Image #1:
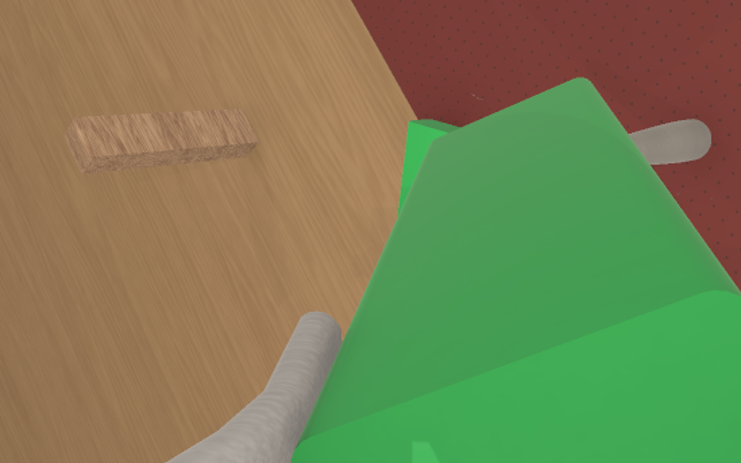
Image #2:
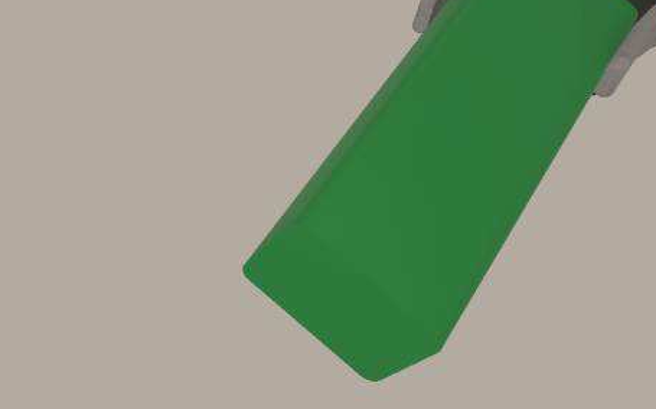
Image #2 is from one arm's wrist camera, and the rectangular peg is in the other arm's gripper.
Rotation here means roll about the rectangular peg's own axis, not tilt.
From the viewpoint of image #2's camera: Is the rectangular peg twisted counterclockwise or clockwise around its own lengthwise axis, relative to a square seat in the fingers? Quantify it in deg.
Clockwise, 24°
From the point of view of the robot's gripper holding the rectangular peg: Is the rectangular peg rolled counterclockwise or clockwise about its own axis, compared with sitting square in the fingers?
Counterclockwise
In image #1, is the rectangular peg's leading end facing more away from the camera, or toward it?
Away
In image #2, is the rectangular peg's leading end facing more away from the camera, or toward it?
Toward
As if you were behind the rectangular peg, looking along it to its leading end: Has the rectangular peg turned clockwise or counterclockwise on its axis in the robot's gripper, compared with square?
Counterclockwise
